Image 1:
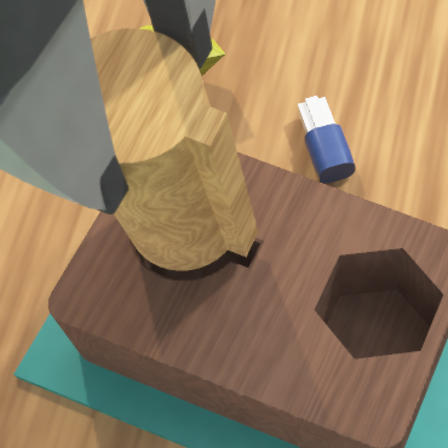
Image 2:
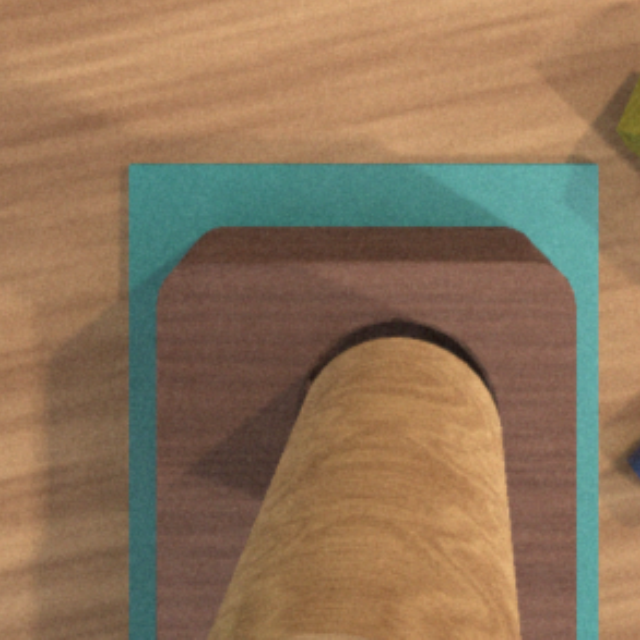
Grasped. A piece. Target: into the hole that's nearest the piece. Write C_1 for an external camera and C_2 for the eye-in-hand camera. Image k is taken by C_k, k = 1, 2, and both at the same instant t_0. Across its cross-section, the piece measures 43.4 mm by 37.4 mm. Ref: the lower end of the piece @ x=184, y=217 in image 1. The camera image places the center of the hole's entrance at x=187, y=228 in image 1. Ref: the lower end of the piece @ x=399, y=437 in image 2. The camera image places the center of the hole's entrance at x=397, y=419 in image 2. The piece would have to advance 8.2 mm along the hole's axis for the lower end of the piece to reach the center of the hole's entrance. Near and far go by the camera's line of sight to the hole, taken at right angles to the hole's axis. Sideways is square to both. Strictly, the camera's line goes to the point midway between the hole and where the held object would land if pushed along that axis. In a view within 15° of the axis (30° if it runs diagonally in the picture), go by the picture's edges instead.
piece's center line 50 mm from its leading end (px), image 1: x=154, y=152
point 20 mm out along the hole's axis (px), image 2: x=402, y=465
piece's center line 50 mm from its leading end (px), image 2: x=374, y=606
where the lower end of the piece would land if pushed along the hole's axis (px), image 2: x=397, y=419
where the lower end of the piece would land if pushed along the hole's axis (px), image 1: x=187, y=228

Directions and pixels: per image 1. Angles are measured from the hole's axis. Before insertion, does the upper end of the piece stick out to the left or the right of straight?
left

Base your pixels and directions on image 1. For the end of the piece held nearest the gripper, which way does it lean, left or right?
left

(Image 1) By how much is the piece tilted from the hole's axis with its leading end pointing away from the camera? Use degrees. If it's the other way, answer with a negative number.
6

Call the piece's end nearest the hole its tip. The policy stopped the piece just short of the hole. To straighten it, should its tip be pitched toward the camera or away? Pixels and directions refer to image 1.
Its tip should be pitched toward the camera.

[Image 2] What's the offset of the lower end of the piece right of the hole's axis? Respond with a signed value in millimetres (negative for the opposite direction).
0.0

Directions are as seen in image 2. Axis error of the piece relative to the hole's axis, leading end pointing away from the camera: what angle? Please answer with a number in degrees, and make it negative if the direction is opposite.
-1

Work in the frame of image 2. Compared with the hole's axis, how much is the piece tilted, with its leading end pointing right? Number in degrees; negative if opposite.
7

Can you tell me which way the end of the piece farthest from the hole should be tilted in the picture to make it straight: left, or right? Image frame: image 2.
Right
